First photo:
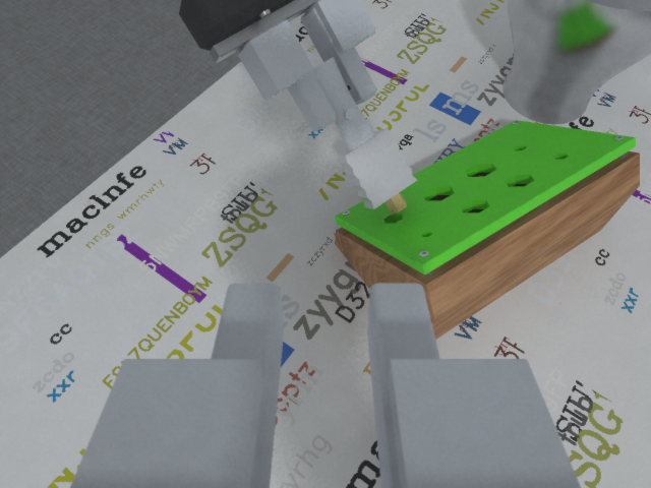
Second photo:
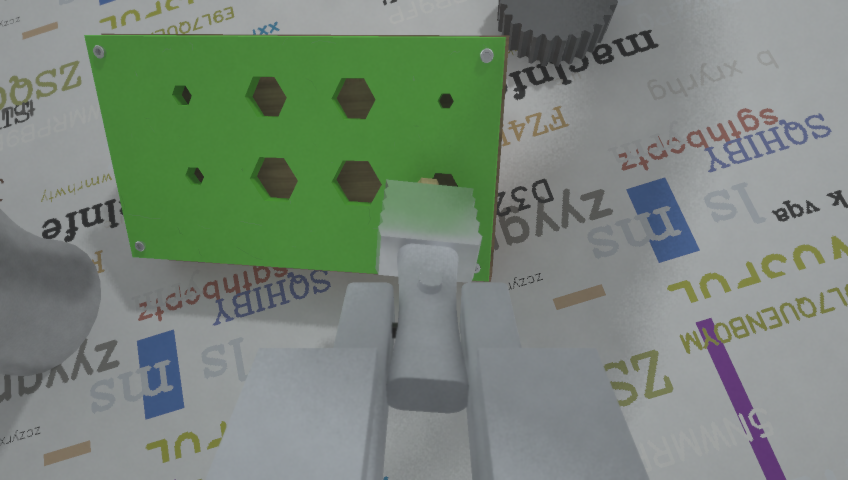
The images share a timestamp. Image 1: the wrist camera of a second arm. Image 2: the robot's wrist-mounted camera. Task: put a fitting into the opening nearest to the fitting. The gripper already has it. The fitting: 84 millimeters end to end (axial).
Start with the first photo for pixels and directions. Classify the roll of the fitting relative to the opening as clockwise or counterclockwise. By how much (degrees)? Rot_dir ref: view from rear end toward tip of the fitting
6 degrees clockwise

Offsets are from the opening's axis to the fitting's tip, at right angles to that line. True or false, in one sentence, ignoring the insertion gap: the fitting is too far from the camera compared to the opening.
True, it is too far from the camera.

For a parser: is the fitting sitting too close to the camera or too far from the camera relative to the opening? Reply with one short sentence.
It is too far from the camera.

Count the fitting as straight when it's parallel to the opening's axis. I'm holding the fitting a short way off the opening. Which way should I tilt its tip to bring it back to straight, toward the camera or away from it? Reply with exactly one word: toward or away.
away

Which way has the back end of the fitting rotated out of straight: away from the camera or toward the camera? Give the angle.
Away from the camera, 10°

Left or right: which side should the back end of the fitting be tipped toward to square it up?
Right

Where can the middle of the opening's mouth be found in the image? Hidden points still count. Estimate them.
(393, 218)

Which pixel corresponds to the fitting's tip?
(399, 209)

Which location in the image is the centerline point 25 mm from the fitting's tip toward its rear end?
(376, 168)

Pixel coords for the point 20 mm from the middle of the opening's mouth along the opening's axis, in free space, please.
(384, 185)

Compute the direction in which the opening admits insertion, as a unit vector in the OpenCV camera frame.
[0.29, 0.83, 0.47]

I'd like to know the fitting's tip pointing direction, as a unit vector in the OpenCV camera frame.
[0.51, 0.82, 0.27]

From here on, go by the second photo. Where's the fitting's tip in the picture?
(427, 189)

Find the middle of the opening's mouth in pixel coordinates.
(443, 187)

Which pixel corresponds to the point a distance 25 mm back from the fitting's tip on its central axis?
(427, 228)

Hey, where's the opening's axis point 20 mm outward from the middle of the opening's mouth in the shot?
(436, 200)

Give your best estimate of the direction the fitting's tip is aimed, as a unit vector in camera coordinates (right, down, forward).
[0.00, -0.58, 0.82]

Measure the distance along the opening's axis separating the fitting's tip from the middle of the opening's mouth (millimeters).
3.1

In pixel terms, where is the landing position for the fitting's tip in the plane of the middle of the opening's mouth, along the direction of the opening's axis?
(428, 187)

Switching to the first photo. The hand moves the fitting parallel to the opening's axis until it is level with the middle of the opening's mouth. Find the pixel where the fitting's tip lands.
(400, 214)

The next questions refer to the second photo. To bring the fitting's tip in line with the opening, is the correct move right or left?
right

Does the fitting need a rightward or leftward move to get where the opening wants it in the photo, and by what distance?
Rightward, 5.0 mm
